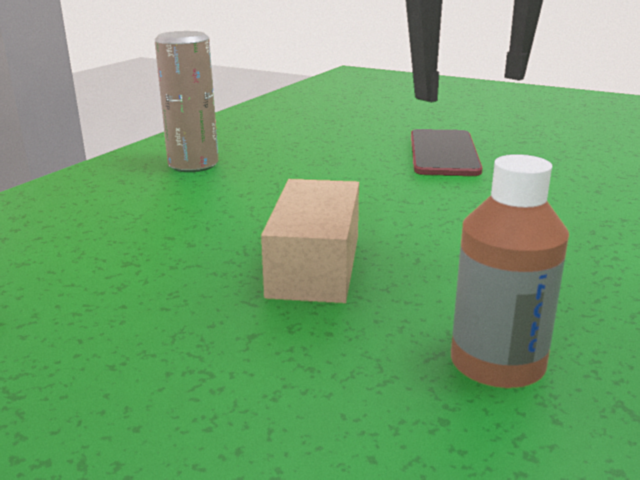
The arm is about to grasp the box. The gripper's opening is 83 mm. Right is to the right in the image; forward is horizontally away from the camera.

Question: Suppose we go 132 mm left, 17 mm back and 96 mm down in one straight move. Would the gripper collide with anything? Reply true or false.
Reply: true
